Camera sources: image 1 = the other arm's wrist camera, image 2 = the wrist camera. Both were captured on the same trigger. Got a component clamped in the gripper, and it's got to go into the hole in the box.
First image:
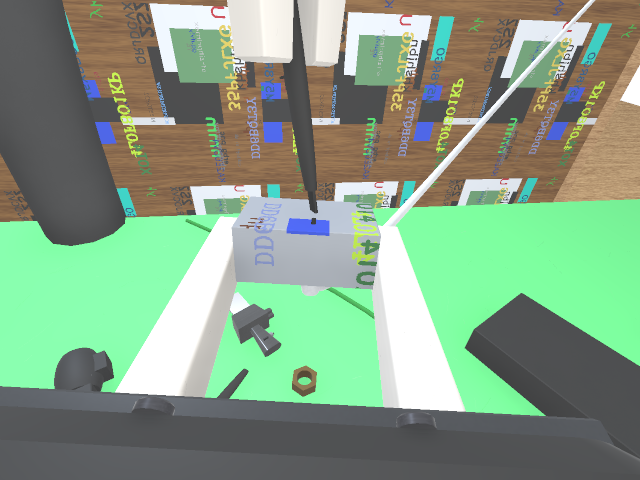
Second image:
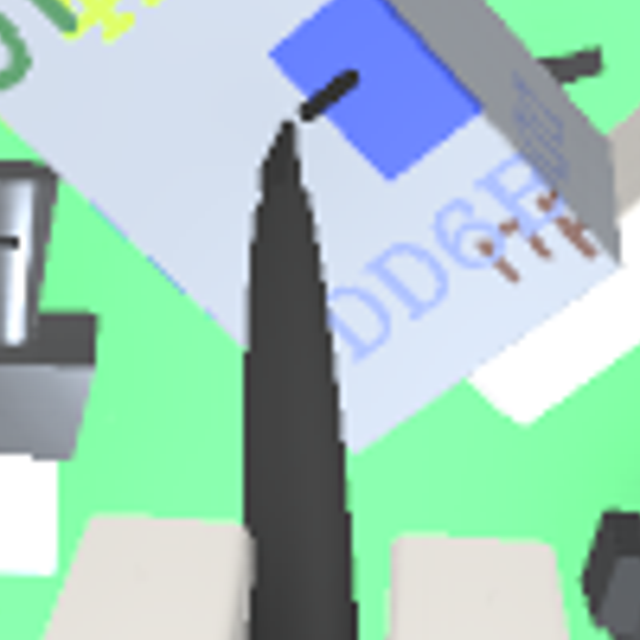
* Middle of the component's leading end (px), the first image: x=314, y=211
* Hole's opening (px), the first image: x=313, y=221
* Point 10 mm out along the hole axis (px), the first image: x=315, y=183
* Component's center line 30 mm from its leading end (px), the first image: x=297, y=86
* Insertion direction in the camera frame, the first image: [-0.05, 0.88, 0.46]
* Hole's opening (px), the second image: x=328, y=95
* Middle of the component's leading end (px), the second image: x=278, y=147
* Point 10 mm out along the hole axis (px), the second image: x=318, y=181
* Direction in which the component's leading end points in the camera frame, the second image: [-0.06, -0.75, 0.66]
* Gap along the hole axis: 1.1 mm
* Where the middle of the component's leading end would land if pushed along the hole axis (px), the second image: x=280, y=137
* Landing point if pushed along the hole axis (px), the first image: x=313, y=215
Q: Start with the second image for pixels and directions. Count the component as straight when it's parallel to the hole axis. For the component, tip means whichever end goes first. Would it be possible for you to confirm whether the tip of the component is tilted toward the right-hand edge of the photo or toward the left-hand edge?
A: It is tilted toward the left-hand edge.
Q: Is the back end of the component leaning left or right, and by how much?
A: Right, 6.7°
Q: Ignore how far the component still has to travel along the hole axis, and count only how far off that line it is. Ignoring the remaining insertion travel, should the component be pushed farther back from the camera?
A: No.
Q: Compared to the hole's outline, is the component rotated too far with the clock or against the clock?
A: against
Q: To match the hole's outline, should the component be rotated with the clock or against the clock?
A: with
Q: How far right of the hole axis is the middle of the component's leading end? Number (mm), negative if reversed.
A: -2.4
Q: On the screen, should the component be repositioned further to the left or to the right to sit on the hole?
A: It should be repositioned further to the right.
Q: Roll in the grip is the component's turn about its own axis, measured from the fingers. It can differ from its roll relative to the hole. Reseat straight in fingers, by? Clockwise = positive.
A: -21.5°
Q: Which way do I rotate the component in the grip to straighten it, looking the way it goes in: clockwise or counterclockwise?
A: counterclockwise
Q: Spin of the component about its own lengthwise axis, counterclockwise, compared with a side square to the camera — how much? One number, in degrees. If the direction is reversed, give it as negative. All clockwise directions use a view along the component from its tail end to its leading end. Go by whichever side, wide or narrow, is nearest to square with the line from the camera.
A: -24.0
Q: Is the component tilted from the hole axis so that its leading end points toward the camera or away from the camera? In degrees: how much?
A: Toward, 7.4 degrees
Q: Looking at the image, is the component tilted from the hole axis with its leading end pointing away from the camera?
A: No
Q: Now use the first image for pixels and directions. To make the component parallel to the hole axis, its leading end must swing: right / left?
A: Left
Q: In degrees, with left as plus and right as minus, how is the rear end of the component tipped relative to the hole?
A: +9.8°
